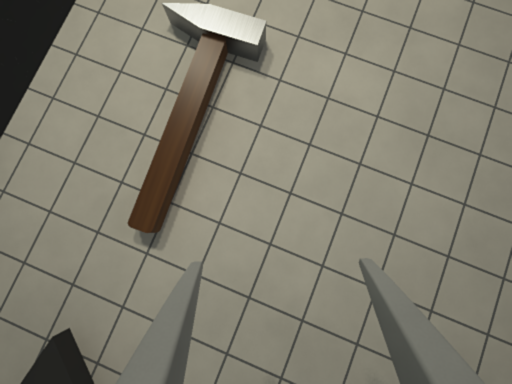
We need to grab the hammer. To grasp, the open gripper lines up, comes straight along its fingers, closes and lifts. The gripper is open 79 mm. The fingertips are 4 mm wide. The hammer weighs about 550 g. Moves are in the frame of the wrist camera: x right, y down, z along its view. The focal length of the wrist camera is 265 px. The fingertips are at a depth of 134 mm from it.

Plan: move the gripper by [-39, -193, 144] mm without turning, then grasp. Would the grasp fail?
No.

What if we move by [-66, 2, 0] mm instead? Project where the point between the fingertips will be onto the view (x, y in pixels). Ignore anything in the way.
[150, 266]

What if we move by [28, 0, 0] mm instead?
[336, 262]

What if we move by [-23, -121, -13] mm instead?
[232, 5]

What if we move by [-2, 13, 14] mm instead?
[275, 278]

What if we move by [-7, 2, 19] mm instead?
[265, 256]

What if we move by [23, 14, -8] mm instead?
[330, 295]

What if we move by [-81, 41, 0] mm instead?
[121, 342]
